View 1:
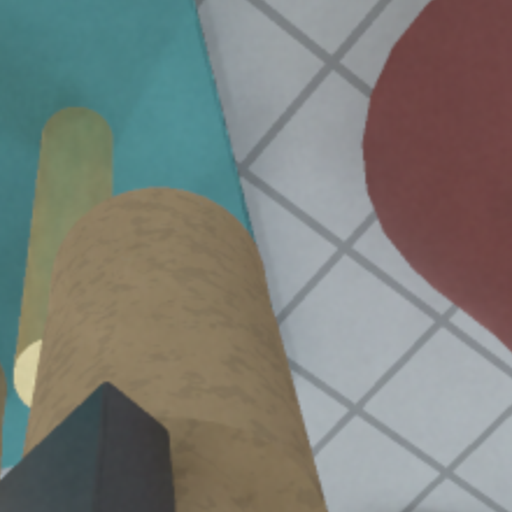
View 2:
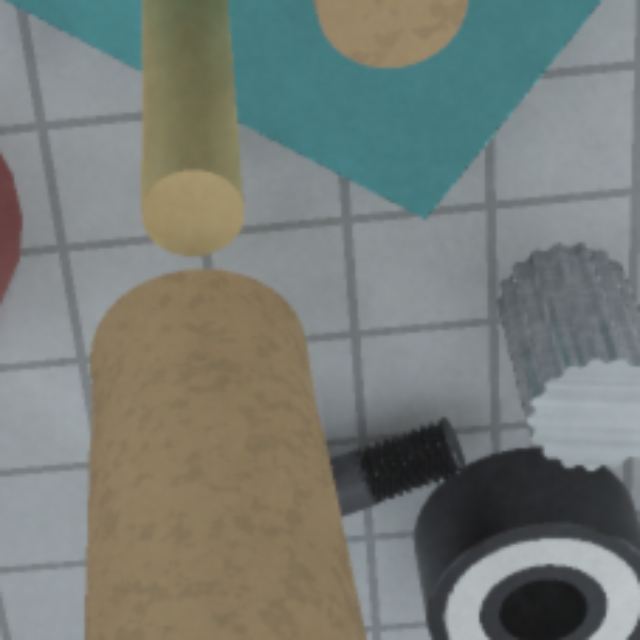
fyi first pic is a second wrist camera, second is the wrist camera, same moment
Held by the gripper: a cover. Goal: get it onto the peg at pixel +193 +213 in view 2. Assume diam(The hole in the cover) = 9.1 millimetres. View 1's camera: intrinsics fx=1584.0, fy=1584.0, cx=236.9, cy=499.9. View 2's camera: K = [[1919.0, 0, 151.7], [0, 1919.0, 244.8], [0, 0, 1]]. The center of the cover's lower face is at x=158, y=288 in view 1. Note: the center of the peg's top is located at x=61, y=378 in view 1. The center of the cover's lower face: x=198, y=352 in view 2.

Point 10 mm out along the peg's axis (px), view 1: x=57, y=435
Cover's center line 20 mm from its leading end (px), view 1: x=163, y=394
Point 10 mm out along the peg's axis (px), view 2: x=195, y=281
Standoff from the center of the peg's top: 1.7 mm
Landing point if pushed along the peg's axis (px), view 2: x=198, y=341
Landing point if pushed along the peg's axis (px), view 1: x=158, y=280

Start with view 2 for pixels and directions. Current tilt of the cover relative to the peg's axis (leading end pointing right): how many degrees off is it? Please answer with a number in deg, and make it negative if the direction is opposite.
-2

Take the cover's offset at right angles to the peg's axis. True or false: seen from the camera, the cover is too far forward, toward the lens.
False

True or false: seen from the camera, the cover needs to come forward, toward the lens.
True

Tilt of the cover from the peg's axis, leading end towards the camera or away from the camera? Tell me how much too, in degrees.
Towards, 2°

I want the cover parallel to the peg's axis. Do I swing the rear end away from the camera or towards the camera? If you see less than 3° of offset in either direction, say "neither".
neither

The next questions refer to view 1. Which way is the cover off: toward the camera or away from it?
Toward the camera, 10.4 mm.
